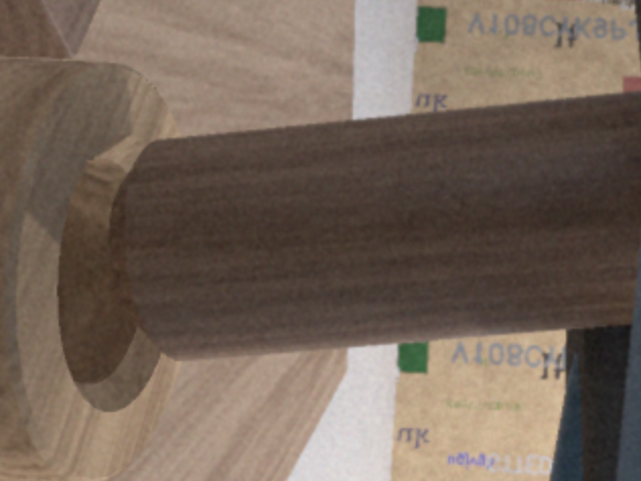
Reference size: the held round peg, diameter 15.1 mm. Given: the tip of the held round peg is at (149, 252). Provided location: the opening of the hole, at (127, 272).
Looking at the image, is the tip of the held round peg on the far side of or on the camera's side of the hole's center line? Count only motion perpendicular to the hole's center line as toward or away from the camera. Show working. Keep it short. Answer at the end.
Tip at (149, 252), hole at (127, 272)
Gap along the axis ≈ 2.3 mm
Pushed straight in, it lands at (116, 251)
Its miss has a component of 12.2 px towards the camera
Scale that way ≈ 6.21 px/mm
Offset = 12.2 / 6.21 = 2.0 mm
So: Camera's side
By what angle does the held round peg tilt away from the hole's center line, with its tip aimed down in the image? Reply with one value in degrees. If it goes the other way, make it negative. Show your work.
Tip at (149, 252)
30 mm back along its center line: (592, 211)
If it were straight, that would be at (591, 274)
The difference has a component of 61.5 px up in the image
At about 15.02 px/mm, that's 61.5 / 15.02 = 4.1 mm
Its tail end leans asin(4.1 / 30) = 8° that way, so its tip points down in the image
So: 8
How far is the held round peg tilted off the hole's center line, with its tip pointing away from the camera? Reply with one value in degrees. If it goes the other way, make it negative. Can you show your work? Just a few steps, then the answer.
If it were straight, the held round peg would be seen about 68° from end-on
It's seen about 65° from end-on
Its tail end leans 68 - 65 = 3° towards the camera, so its tip points away from the camera
So: 3
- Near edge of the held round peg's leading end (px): (109, 250)
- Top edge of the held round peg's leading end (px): (143, 172)
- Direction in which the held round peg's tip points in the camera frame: [-0.99, 0.09, 0.06]
